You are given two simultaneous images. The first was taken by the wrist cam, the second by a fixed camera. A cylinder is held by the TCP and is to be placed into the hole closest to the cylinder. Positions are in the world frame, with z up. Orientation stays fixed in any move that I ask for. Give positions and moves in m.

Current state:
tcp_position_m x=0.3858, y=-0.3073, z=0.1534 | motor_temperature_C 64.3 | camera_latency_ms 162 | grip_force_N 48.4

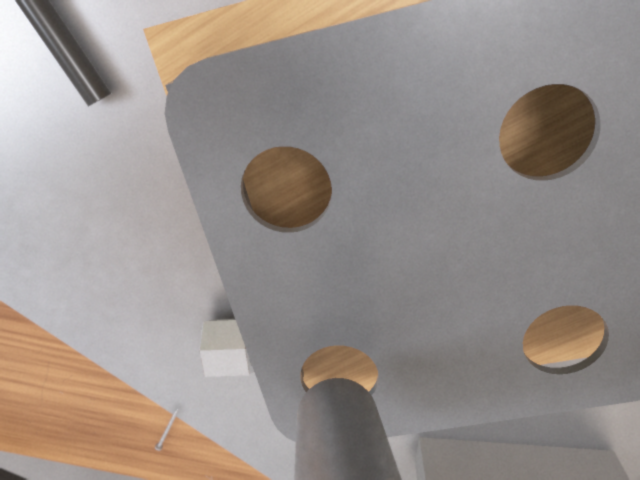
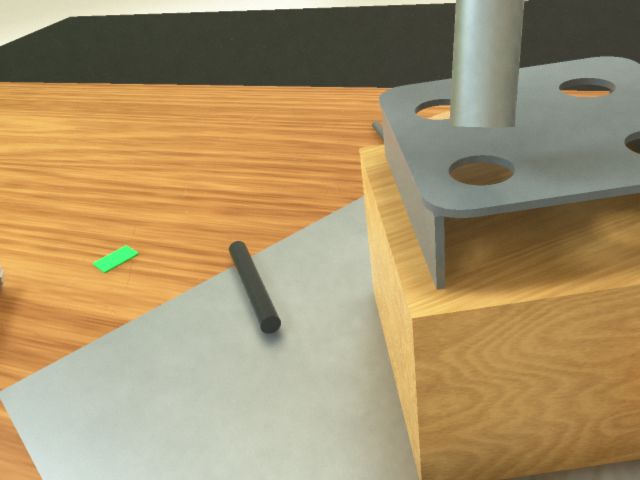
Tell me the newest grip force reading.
48.4 N
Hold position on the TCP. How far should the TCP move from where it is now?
x=0.0000, y=0.0000, z=0.0000
